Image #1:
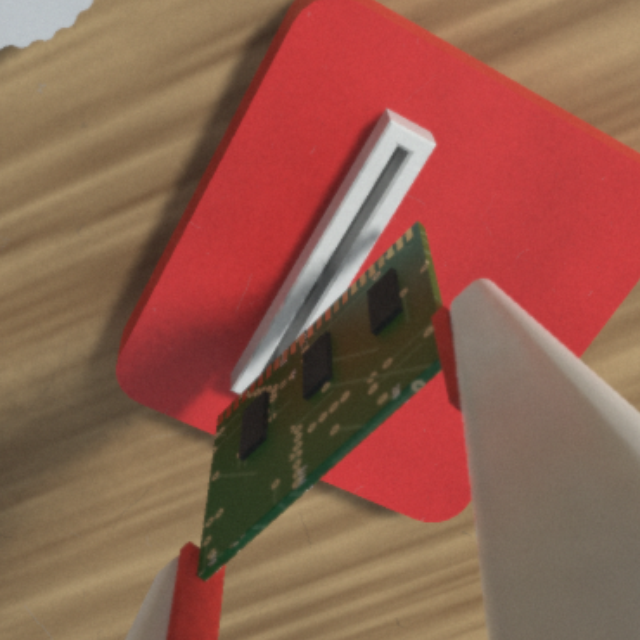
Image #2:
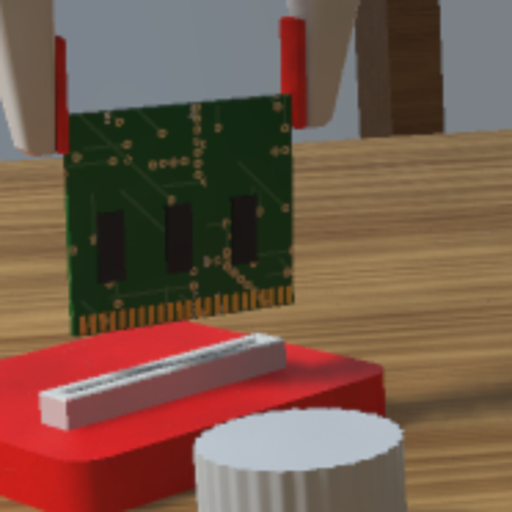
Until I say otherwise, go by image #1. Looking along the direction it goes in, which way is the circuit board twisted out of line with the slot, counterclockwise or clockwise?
It's twisted 14° clockwise out of line.

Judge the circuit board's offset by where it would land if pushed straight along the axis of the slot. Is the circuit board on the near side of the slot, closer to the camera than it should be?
No

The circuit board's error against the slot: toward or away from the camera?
Away

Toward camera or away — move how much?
4.8 mm toward the camera.

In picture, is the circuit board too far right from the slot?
No

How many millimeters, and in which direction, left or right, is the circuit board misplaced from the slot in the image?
3.0 mm, left

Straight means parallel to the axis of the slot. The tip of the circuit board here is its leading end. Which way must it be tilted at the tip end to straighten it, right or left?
left
